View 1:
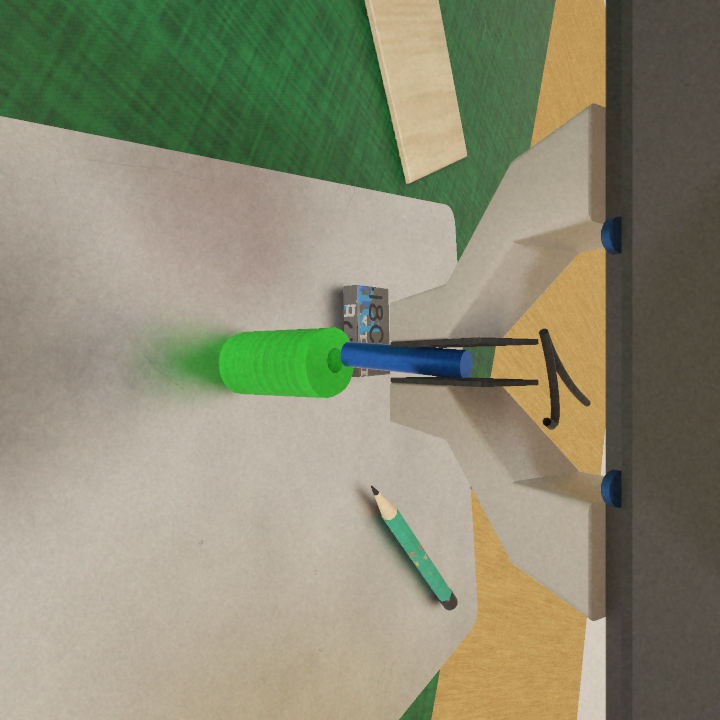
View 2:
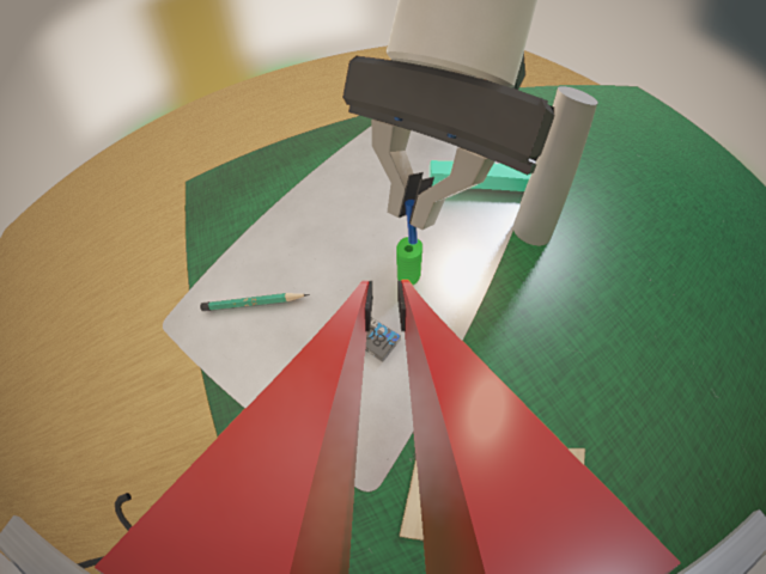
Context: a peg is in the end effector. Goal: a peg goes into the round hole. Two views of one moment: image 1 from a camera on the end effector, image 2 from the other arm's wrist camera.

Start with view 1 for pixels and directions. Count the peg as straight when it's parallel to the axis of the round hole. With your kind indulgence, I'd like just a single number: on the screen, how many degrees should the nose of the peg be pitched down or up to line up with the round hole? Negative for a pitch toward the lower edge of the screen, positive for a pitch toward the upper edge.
-4.6°

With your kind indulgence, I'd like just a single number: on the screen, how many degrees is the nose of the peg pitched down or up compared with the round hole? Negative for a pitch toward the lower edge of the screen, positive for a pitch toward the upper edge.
+4.6°

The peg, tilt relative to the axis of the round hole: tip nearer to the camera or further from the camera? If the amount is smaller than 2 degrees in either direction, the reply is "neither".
neither

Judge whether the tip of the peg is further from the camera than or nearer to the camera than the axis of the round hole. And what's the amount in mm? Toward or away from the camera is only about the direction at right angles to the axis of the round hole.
nearer, 3 mm

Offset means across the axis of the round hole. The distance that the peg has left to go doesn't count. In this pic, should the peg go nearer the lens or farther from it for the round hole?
Farther
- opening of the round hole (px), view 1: (335, 360)
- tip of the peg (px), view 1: (348, 354)
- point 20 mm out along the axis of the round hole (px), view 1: (398, 360)
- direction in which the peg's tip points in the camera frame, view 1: [-0.81, -0.08, 0.59]
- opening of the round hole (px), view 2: (408, 248)
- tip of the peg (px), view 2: (413, 241)
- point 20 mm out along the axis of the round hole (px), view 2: (409, 228)
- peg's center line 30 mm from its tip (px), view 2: (410, 206)
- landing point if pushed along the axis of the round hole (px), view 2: (412, 247)
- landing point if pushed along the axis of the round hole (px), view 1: (329, 354)
